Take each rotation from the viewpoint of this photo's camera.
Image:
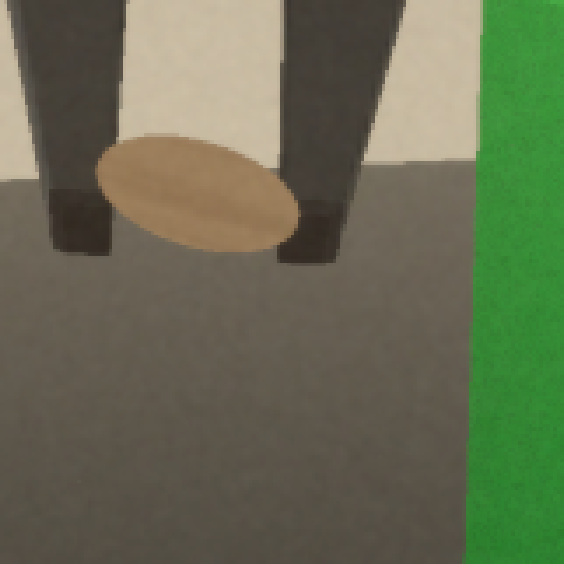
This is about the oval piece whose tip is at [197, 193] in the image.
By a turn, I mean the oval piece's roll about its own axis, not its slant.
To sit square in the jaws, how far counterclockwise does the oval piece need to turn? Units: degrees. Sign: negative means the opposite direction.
+14
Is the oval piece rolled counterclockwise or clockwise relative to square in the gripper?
Clockwise
